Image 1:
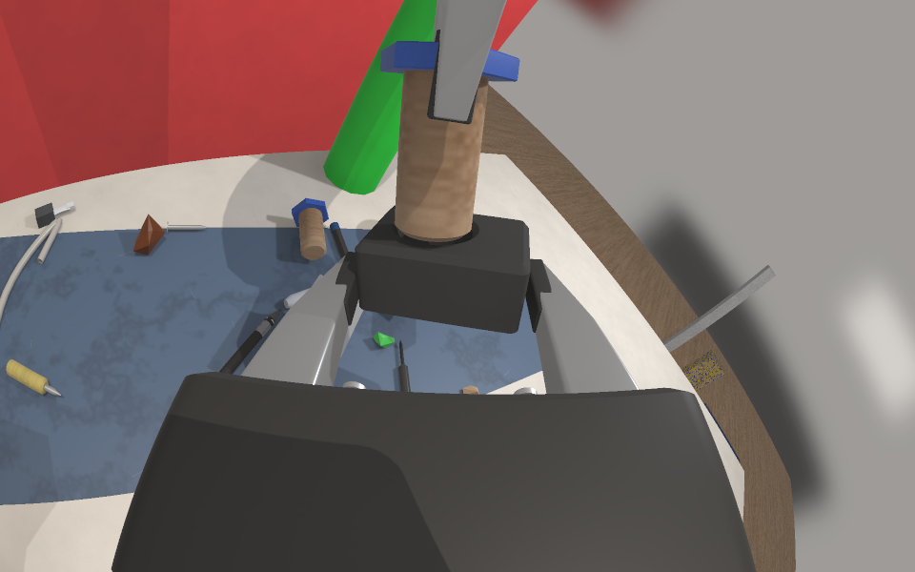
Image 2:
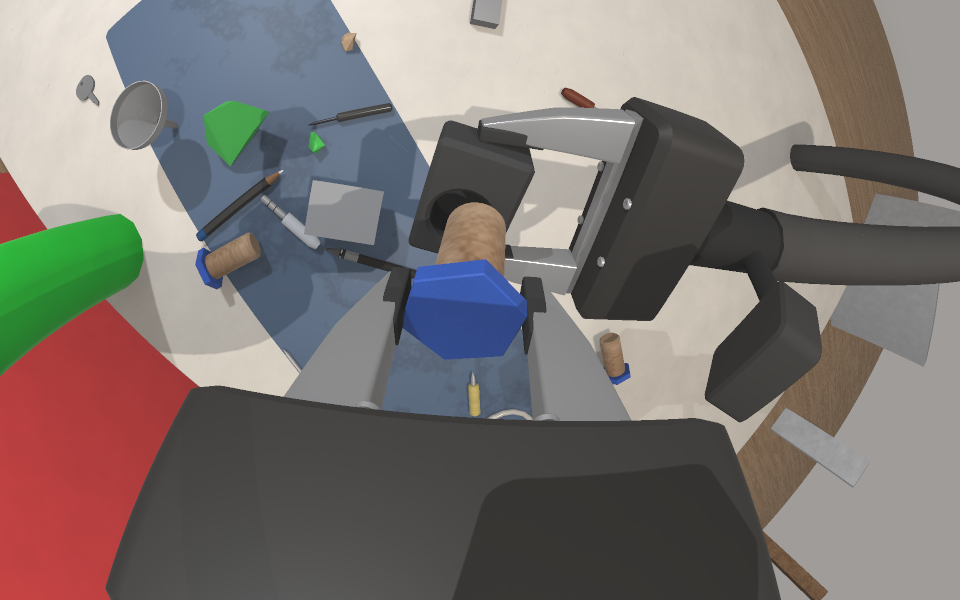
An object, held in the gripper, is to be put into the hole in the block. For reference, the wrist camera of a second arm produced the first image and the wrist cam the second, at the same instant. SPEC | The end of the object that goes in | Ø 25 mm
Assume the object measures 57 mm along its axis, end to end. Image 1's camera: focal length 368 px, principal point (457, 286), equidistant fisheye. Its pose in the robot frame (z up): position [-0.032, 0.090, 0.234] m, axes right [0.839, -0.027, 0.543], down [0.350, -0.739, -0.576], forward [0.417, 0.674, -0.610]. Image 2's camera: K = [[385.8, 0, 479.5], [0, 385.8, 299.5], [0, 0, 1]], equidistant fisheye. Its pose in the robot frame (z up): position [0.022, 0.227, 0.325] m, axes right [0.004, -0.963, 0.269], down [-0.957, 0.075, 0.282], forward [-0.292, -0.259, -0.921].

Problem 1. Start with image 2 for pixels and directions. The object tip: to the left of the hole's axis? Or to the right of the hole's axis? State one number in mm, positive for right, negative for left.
7.2

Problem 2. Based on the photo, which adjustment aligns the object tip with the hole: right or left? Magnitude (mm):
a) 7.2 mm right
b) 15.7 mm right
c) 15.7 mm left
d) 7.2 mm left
d

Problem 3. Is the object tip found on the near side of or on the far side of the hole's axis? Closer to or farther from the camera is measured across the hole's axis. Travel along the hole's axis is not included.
far side

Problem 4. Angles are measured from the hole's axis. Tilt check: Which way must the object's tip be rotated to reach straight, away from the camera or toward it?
The tip must be rotated 2° toward the camera.

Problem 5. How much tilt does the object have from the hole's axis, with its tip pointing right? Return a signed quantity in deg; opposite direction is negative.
3

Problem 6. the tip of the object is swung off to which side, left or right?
right

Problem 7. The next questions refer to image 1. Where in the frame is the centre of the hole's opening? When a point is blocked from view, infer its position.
(435, 226)

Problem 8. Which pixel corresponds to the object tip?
(432, 229)

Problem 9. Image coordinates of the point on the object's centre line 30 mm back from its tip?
(440, 137)

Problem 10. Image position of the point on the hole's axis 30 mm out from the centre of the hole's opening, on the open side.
(440, 140)

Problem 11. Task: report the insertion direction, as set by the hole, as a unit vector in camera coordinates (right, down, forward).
[-0.07, 0.84, 0.54]

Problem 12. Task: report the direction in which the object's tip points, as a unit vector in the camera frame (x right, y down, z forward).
[-0.10, 0.87, 0.49]

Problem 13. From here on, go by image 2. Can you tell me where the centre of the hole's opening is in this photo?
(460, 220)

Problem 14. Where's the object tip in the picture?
(476, 226)

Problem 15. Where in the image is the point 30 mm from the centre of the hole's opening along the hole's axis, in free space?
(454, 264)

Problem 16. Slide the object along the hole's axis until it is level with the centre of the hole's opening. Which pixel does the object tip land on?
(476, 224)

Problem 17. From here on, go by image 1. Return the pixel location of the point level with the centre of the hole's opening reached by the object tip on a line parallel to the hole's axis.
(432, 234)
